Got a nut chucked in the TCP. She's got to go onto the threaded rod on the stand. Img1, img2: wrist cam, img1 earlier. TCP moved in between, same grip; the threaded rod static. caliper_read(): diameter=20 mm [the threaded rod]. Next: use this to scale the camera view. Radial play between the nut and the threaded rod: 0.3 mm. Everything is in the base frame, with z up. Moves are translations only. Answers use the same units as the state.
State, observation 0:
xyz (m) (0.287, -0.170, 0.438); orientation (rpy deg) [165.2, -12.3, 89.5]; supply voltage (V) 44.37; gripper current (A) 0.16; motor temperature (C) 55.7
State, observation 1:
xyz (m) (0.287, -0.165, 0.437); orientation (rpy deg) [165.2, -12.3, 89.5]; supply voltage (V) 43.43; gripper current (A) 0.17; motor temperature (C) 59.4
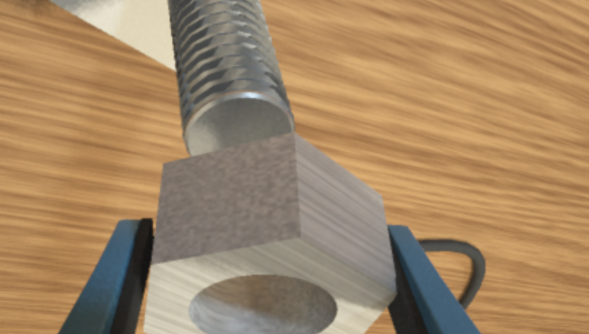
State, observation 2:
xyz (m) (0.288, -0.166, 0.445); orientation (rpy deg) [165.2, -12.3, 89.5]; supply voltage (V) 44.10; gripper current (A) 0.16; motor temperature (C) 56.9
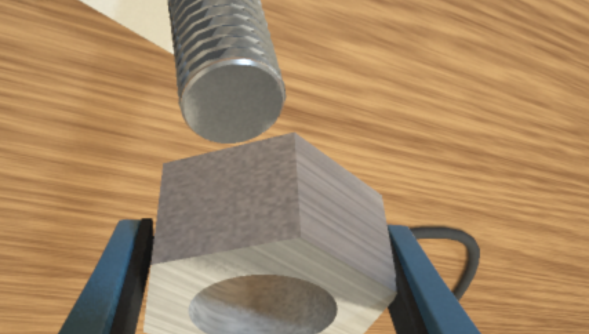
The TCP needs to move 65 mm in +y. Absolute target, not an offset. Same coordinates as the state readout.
(0.288, -0.101, 0.445)

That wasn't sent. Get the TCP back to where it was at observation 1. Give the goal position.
(0.287, -0.165, 0.437)

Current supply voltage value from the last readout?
44.10 V
